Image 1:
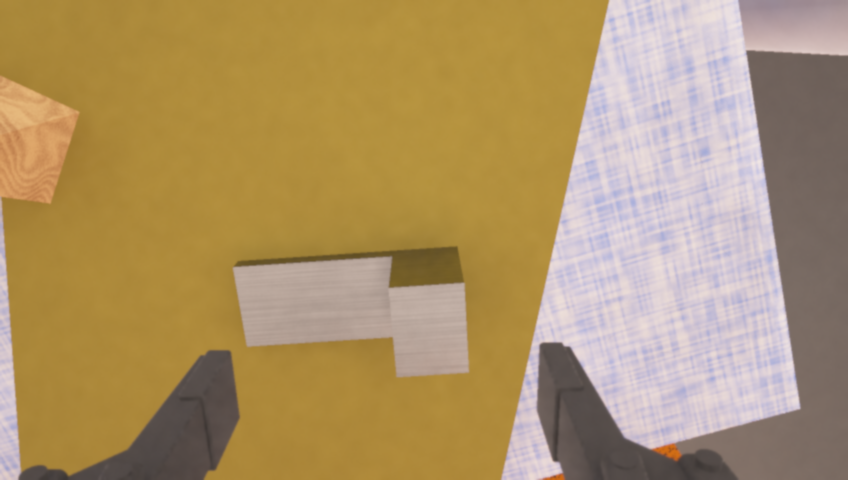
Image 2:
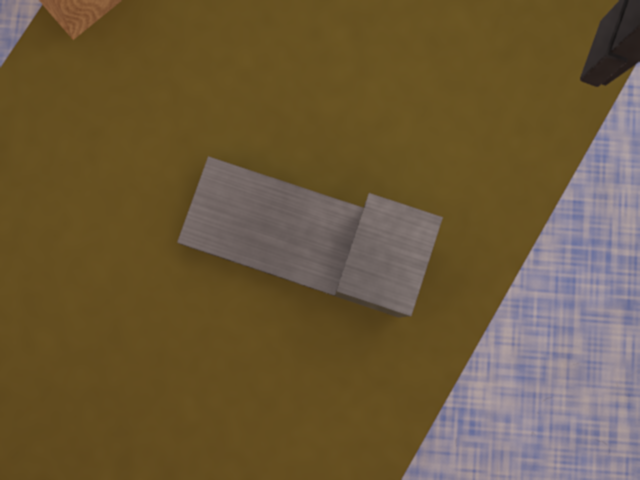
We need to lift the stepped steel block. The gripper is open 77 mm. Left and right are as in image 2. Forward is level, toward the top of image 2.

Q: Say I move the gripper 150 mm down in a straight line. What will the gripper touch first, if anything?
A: Nothing
